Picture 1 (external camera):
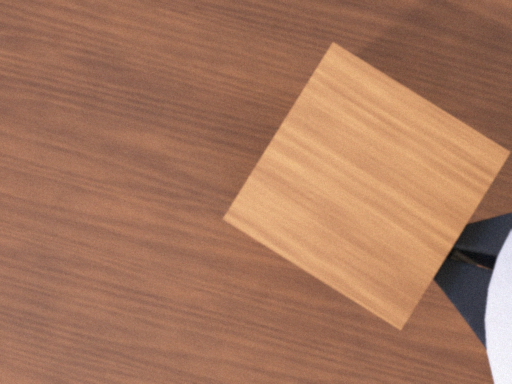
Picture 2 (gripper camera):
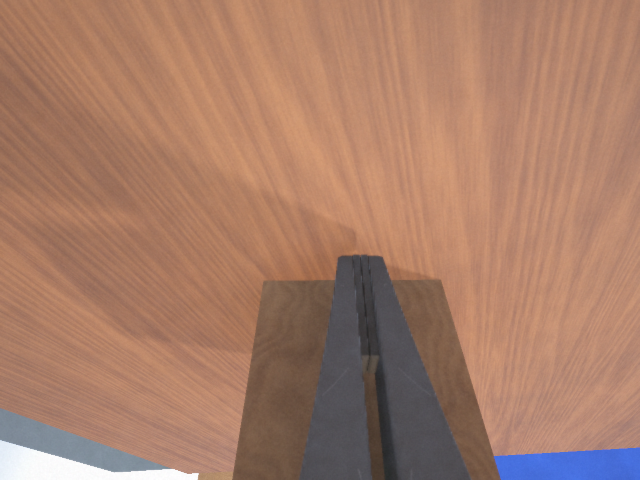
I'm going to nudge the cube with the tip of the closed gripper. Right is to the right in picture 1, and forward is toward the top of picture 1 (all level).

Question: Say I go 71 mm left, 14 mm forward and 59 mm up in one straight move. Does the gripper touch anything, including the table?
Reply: Yes.
